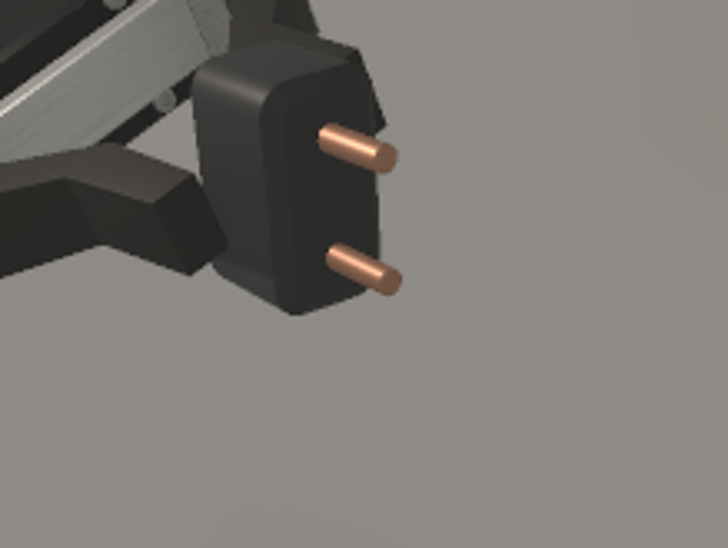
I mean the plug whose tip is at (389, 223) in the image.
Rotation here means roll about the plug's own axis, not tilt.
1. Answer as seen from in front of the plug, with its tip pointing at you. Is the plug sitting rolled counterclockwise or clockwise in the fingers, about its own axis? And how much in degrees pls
clockwise, 19°
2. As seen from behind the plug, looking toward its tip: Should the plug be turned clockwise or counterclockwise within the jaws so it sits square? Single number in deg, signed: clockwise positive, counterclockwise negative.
19
